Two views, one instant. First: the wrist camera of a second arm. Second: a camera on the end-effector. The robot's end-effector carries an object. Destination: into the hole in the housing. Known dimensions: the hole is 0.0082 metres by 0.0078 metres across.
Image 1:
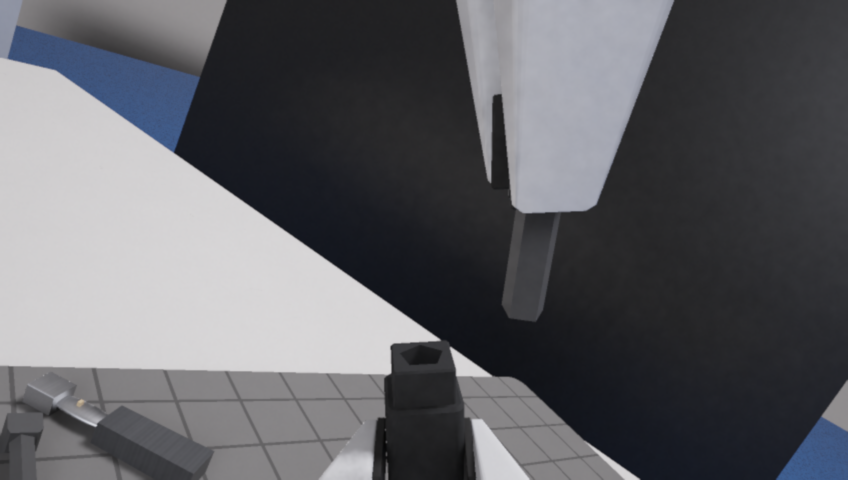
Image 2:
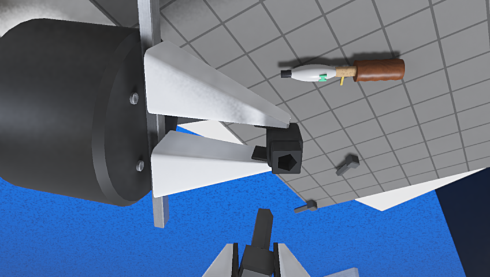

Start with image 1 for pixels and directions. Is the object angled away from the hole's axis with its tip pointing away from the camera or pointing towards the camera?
away
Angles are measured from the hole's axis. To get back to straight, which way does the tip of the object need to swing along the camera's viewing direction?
Toward the camera
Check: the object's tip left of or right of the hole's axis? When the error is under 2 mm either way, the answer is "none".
right
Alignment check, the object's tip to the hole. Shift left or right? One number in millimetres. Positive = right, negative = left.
-18
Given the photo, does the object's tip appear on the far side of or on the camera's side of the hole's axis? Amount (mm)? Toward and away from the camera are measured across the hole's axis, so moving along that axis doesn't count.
6 mm to the camera's side
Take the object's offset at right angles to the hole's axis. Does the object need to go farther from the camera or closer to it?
Farther from the camera, by 6 mm.
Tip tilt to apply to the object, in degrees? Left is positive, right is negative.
-6°
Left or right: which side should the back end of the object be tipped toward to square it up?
Left
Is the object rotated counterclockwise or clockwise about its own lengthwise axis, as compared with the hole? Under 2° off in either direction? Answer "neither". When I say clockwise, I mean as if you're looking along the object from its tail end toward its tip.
clockwise
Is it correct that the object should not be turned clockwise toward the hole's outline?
Yes
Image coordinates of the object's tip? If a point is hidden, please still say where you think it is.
(522, 310)
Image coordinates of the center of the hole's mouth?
(421, 355)
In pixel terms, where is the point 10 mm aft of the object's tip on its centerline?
(531, 257)
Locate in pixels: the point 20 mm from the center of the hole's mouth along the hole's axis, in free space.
(419, 254)
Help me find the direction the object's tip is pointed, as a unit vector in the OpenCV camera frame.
[-0.07, 0.90, 0.42]
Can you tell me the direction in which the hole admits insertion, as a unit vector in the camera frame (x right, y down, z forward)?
[0.02, 0.96, 0.29]
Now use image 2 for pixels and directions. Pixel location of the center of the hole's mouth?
(286, 162)
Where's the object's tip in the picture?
(264, 214)
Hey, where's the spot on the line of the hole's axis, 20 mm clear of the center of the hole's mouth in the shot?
(291, 191)
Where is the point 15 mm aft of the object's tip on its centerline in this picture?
(259, 243)
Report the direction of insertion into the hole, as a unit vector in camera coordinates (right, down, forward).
[0.02, -0.45, 0.89]
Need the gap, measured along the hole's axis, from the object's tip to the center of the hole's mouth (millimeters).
12
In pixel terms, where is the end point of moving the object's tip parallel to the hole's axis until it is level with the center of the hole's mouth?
(263, 195)
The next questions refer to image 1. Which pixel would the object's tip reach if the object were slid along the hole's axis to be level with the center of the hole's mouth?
(519, 375)
